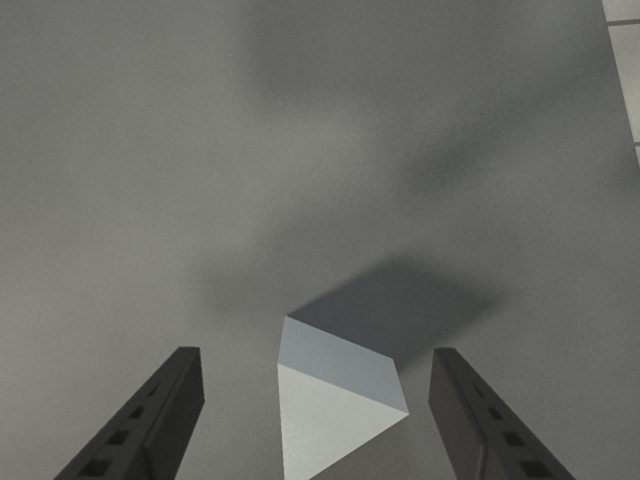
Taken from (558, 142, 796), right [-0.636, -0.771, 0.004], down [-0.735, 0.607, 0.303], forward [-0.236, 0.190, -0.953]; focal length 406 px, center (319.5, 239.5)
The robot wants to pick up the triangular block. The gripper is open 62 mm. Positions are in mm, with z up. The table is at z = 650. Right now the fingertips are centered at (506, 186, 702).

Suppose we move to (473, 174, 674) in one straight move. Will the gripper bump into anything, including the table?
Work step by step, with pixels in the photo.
Path of the gripper's tip: (316, 375) to (402, 368)
Height above the table: 52 mm to 24 mm
After 31 mm, a finger hits the triangular block at (283, 391).
Answer: Yes.
